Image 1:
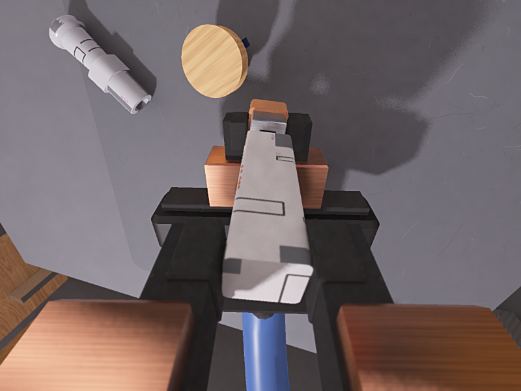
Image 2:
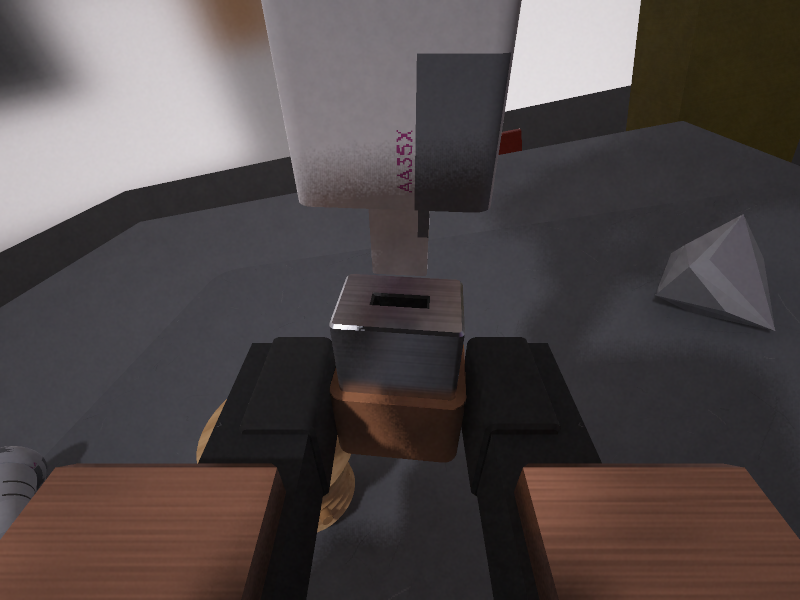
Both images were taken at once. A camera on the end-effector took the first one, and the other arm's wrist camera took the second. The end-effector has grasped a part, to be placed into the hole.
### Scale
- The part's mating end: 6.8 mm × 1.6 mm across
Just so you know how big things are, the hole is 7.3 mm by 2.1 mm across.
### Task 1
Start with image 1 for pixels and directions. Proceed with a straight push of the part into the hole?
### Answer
Yes. It's lined up and straight, so push it straight in.

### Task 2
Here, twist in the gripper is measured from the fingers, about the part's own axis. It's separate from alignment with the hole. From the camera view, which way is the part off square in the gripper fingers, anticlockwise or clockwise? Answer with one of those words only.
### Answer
clockwise

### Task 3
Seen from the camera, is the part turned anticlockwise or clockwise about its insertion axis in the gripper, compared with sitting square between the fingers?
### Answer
Clockwise
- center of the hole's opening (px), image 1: [267, 133]
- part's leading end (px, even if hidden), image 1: [267, 137]
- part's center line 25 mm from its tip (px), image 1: [266, 164]
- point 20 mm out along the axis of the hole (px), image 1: [267, 152]
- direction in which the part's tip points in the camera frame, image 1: [0.03, -0.60, 0.80]
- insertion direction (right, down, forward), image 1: [0.02, -0.60, 0.80]
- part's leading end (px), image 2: [400, 271]
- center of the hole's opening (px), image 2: [400, 300]
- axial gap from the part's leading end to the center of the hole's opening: 4.6 mm
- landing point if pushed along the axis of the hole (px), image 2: [400, 299]
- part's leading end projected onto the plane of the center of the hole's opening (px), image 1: [267, 133]
